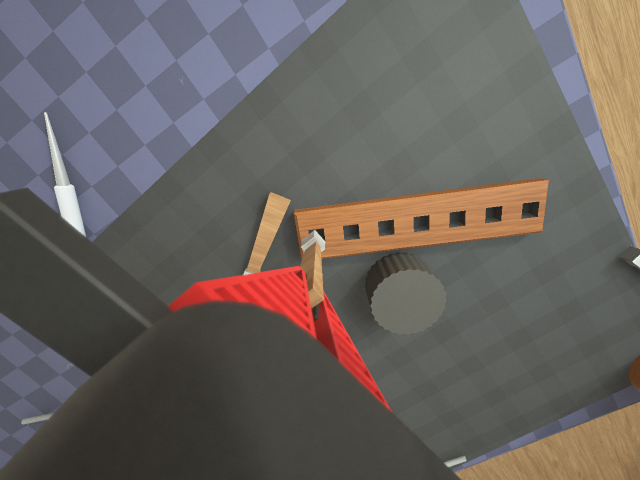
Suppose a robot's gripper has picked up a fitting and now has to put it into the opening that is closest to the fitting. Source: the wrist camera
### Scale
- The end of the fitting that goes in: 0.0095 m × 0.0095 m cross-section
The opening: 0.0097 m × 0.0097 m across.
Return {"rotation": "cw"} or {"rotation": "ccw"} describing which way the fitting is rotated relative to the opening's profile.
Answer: {"rotation": "ccw"}
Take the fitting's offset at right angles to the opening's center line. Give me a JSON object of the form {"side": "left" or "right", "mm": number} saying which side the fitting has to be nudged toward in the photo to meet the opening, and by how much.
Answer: {"side": "right", "mm": 1.7}
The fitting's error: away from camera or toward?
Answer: Toward the camera.
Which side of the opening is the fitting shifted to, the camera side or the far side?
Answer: The camera side, 1.9 mm.
